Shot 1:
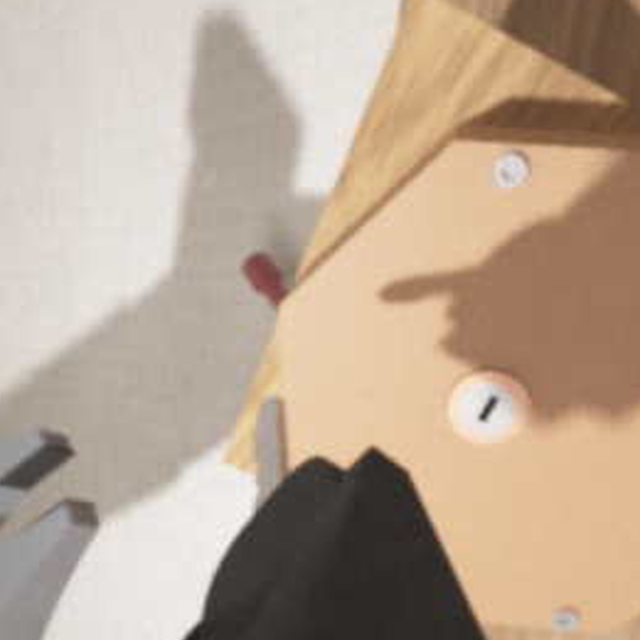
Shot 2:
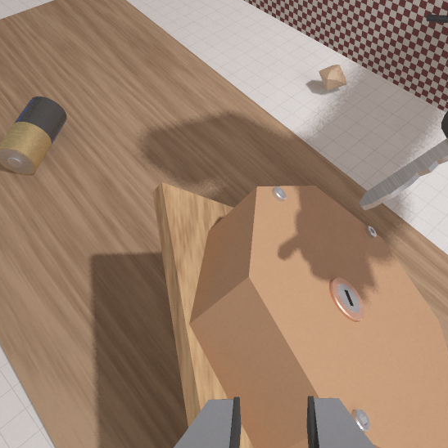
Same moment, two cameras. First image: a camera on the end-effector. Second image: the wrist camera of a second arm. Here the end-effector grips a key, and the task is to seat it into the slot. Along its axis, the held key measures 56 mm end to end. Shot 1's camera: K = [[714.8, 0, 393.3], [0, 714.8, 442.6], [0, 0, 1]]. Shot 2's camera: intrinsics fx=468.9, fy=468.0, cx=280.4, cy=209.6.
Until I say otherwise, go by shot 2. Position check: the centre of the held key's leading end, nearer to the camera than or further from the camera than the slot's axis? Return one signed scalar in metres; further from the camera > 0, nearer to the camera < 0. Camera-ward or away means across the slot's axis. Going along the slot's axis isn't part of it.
-0.037

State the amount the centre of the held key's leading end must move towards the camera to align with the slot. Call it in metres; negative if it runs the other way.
-0.037

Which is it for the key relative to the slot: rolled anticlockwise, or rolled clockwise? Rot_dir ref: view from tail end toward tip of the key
clockwise

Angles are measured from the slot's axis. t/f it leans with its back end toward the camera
false

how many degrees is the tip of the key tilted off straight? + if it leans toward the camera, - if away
+14°

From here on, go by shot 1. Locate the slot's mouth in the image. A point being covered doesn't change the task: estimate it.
(488, 409)

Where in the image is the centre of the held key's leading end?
(268, 403)

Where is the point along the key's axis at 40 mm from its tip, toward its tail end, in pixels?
(273, 562)

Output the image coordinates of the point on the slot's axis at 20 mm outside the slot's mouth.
(491, 454)

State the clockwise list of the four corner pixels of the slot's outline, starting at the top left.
(491, 394), (500, 398), (485, 423), (476, 419)

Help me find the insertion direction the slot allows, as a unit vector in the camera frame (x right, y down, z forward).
[0.08, -0.48, 0.87]

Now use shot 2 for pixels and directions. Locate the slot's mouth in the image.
(348, 297)

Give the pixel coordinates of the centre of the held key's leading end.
(361, 206)

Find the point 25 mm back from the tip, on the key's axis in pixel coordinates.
(440, 154)

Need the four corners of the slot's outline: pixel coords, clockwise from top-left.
(343, 289), (347, 290), (353, 306), (350, 305)

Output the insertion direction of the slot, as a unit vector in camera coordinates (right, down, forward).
[-0.67, 0.58, 0.46]

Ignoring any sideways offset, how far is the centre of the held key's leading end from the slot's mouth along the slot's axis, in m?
0.039 m

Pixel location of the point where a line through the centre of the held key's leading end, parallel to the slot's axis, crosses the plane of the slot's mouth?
(269, 277)

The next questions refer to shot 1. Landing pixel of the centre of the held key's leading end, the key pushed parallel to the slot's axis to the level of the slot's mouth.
(311, 323)

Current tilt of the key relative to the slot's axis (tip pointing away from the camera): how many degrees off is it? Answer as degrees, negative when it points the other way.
0
